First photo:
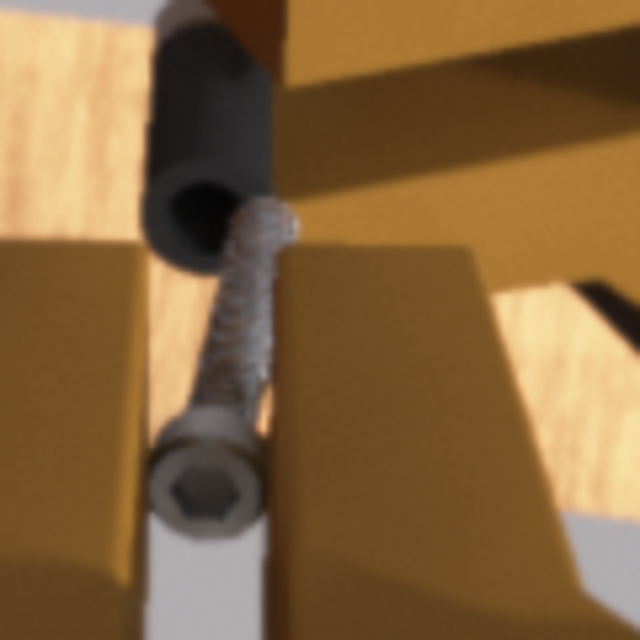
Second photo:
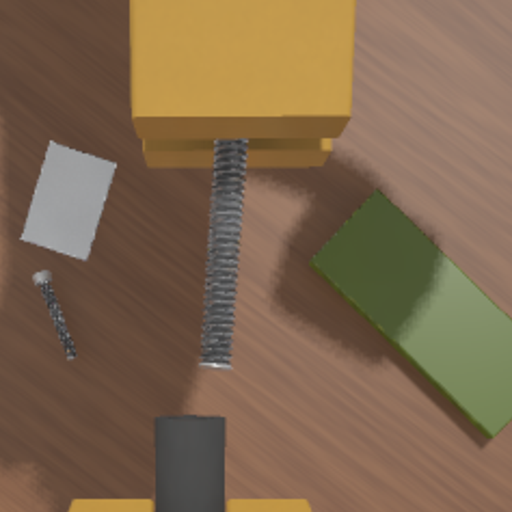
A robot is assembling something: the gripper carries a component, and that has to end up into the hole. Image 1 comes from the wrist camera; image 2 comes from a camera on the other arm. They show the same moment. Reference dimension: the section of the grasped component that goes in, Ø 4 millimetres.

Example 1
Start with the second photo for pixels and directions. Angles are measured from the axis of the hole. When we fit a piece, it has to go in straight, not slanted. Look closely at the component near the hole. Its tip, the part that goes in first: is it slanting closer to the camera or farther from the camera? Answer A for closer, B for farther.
A
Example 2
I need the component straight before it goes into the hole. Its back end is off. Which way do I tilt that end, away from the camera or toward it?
Toward the camera.
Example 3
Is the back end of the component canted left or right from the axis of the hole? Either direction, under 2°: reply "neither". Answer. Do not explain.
Right
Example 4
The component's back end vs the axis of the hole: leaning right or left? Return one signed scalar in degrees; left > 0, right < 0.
-4
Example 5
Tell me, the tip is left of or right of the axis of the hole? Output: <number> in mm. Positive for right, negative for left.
3
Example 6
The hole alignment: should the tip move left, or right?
Left
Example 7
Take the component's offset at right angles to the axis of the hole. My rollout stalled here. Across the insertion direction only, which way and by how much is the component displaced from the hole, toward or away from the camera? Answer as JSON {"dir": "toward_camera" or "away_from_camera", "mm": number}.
{"dir": "toward_camera", "mm": 4}
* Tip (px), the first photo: [265, 226]
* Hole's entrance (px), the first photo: [206, 219]
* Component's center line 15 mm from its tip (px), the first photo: [237, 347]
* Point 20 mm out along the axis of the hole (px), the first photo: [201, 400]
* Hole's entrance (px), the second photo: [190, 417]
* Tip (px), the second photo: [214, 368]
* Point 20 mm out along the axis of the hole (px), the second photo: [190, 243]
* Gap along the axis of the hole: 6 mm
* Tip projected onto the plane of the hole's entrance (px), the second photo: [214, 419]
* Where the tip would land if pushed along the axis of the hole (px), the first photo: [264, 179]
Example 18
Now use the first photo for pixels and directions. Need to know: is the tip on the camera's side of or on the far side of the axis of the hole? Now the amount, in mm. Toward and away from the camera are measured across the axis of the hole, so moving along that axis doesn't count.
3 mm to the camera's side
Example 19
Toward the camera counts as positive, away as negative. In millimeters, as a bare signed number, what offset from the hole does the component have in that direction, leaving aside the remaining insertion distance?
3
